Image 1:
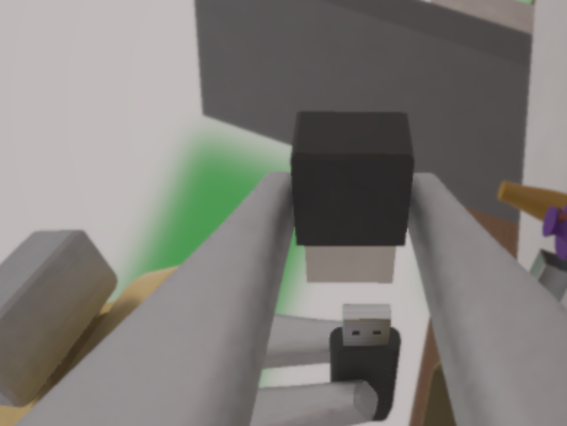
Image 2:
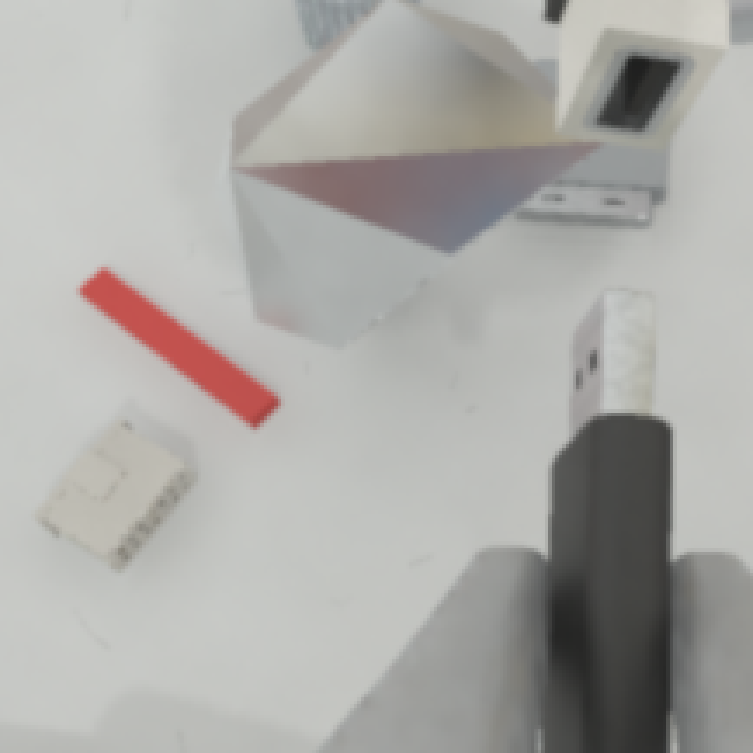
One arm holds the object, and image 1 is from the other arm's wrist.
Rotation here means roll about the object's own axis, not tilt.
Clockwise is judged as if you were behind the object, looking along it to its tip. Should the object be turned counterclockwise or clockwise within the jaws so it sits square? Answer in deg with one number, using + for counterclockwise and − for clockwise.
15
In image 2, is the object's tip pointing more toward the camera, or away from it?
away
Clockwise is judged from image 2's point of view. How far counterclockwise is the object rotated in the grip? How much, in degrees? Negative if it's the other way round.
-15
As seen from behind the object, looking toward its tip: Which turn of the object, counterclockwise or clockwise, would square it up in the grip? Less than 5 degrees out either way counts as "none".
counterclockwise
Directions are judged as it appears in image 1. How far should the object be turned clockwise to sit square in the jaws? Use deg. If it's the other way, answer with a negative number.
15
